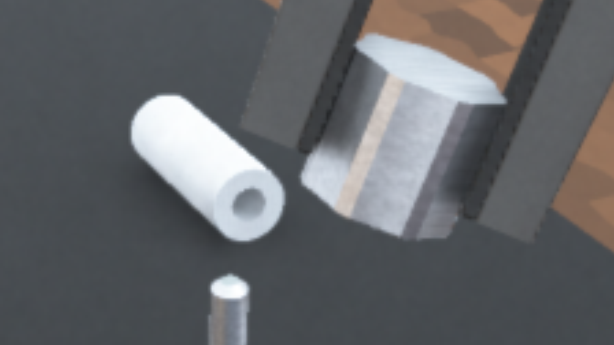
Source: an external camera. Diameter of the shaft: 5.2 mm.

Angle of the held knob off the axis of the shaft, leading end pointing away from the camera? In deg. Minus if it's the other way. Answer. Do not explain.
-11.2
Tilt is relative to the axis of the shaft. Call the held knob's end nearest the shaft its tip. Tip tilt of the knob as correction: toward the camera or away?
As correction, the tip should be tilted 11.2° away from the camera.
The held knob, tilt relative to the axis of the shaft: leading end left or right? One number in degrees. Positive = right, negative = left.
-17.4
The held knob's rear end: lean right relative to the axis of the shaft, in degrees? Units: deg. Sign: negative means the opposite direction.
17.4
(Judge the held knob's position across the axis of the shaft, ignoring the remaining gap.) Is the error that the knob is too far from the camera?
Yes
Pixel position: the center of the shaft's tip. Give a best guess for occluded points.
[230, 281]
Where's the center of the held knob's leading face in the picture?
[374, 204]
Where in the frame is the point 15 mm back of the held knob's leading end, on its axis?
[414, 108]
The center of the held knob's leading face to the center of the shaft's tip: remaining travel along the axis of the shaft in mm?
4.6 mm
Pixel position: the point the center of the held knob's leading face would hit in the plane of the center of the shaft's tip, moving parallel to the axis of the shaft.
[372, 232]
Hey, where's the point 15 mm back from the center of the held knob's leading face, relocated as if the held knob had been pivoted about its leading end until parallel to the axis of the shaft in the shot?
[382, 110]
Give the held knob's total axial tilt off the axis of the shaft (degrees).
20.6
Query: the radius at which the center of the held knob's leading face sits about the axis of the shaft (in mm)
24.8
